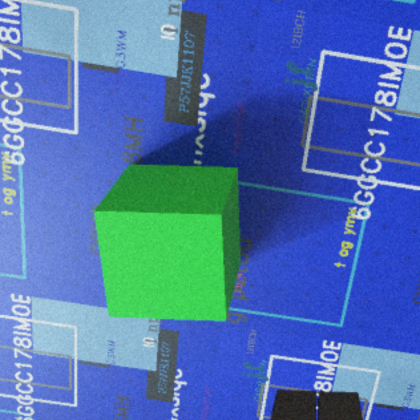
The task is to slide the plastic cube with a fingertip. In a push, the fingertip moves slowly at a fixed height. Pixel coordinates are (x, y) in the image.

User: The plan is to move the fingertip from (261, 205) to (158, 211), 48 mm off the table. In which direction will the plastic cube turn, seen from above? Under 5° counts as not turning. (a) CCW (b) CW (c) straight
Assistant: a

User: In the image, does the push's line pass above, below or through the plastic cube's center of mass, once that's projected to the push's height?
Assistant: Above it

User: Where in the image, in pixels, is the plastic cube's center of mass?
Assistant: (175, 239)

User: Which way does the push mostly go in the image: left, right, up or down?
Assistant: left
